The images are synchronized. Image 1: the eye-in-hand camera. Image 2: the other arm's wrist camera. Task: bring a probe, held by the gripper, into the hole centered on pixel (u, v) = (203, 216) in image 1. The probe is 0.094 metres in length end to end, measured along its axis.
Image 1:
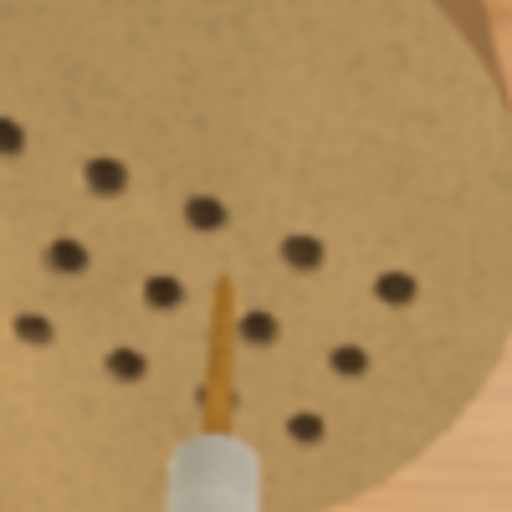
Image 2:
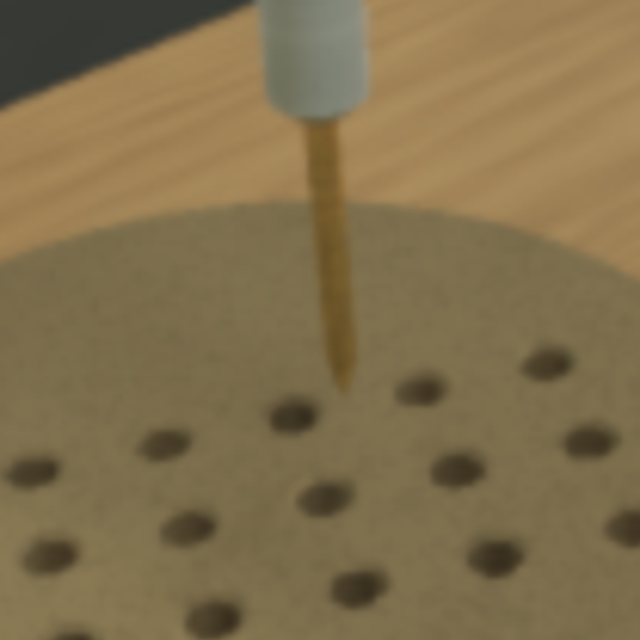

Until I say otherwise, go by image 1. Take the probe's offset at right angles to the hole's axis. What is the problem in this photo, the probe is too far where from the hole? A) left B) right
B

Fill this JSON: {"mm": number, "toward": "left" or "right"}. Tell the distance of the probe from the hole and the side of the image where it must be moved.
{"mm": 3.5, "toward": "left"}

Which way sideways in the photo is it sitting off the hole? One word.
right

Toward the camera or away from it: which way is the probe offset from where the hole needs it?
Away

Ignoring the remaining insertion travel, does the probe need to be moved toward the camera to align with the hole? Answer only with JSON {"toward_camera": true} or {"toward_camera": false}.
{"toward_camera": true}
